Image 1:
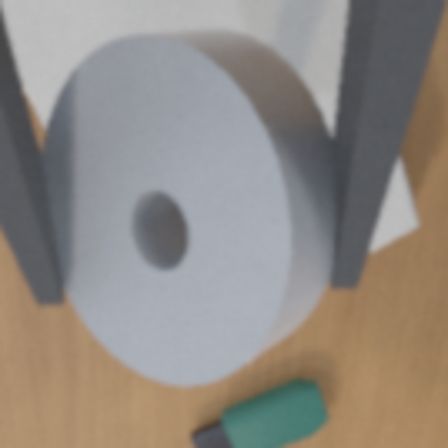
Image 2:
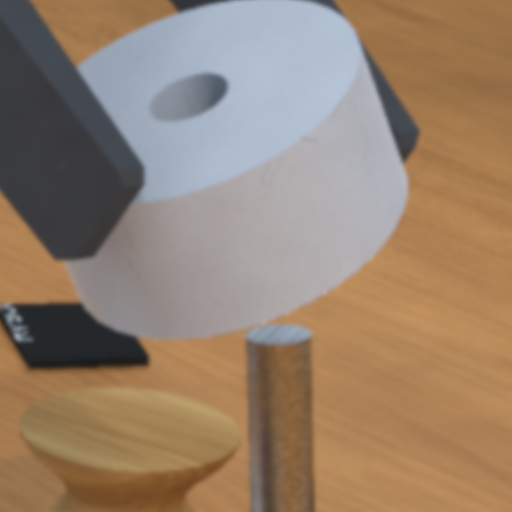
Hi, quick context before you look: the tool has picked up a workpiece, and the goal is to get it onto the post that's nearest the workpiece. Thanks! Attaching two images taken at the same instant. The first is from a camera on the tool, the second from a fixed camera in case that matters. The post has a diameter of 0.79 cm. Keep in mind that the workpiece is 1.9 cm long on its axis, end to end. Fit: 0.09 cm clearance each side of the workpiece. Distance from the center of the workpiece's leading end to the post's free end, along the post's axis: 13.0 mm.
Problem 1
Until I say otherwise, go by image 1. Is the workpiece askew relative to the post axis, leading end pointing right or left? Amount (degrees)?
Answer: Right, 24°
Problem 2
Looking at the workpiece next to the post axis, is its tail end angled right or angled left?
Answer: Left
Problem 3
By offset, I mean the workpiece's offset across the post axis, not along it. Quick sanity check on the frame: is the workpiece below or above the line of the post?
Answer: Above
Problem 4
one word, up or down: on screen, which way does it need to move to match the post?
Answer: down
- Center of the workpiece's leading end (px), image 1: (222, 207)
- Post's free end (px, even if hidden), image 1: (245, 213)
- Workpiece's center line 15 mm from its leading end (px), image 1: (175, 225)
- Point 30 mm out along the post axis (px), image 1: (235, 254)
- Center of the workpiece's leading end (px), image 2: (240, 231)
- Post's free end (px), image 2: (278, 334)
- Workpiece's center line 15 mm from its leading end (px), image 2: (200, 128)
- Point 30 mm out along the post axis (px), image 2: (272, 90)
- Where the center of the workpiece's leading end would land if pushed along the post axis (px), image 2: (243, 335)
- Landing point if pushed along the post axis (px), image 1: (227, 192)
